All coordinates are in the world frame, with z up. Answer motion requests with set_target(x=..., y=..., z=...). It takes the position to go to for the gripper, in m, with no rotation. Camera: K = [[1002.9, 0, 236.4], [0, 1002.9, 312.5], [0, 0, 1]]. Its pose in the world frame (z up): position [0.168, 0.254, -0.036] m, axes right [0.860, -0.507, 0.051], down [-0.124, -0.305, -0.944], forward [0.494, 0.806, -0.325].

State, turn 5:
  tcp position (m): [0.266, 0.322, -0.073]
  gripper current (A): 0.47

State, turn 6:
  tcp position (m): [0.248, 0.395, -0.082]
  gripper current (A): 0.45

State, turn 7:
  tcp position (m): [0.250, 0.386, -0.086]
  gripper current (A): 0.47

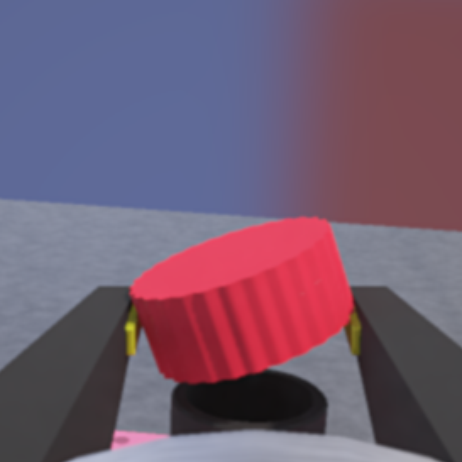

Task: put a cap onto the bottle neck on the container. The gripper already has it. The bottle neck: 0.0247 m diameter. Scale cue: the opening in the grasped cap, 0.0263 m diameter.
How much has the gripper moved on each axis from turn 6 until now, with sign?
[0.002, -0.009, -0.004]
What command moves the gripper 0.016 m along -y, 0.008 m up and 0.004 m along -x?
set_target(x=0.246, y=0.370, z=-0.078)
